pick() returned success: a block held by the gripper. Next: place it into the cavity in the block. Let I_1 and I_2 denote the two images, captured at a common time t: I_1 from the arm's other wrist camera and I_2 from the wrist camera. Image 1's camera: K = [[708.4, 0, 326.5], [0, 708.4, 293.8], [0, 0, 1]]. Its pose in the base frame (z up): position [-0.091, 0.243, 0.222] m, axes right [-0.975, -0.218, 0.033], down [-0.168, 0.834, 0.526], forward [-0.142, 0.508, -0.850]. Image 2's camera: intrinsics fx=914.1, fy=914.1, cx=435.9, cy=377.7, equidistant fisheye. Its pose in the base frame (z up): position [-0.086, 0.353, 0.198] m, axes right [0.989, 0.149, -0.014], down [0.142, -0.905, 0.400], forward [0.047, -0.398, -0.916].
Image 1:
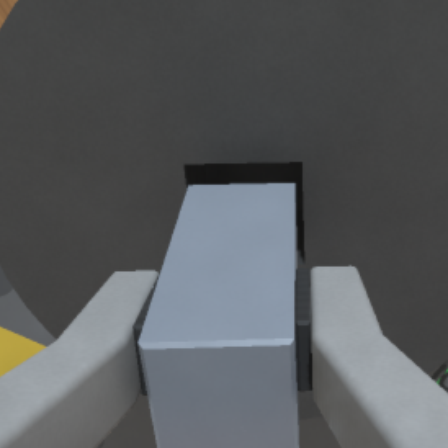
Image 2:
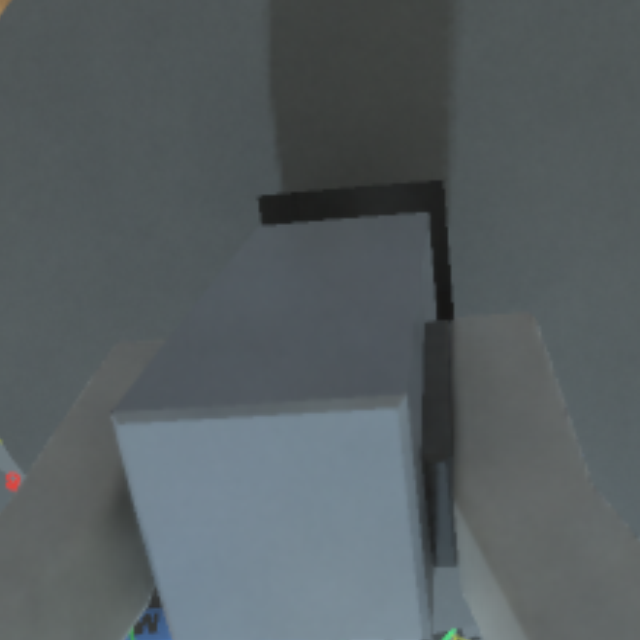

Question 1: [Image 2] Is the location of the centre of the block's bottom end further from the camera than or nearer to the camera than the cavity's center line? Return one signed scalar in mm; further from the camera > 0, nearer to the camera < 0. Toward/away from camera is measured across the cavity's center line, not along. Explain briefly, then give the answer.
Image 2: tip at (352,298), cavity at (359,276)
Image 1: tip at (245,230), cavity at (246,216)
Let g be the gap along the axis, d the offset away from image 2's camera, and s the offset to the right in image 2
s ≈ 0.0 mm
In image 2 it looks 3.0 mm out along the axis: 0.31 g + 0.95 d = 3.0
In image 1 it looks 2.9 mm out along the axis: 0.44 g - 0.88 d - 0.18 s = 2.9
Solving: g = 7.8 mm, d = 0.6 mm
Answer: 0.6
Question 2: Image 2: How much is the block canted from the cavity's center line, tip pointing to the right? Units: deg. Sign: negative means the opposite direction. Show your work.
Tip at (352,298)
50 mm back along its center line: (289,493)
If it were straight, that would be at (292,494)
The difference has a component of 3.3 px to the left
At about 12.18 px/mm, that's 3.3 / 12.18 = 0.3 mm
Its back end leans asin(0.3 / 50) = 0° that way
Answer: 0
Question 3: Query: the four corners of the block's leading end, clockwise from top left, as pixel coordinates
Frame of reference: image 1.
(192,186), (291,184), (294,270), (202,272)
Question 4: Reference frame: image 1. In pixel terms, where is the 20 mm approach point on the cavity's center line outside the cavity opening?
(240,259)
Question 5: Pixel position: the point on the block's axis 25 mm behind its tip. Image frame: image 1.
(237,290)
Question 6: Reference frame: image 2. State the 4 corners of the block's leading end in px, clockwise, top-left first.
(265,229), (423,216), (436,365), (286,375)
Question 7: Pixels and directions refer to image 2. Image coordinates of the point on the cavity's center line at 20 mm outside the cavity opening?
(343,326)
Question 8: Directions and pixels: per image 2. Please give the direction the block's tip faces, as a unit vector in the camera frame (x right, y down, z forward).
[0.02, -0.40, 0.92]
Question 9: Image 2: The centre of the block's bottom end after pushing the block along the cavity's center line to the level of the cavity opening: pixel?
(357,280)
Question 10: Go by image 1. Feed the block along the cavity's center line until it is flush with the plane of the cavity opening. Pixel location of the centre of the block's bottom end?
(247,214)
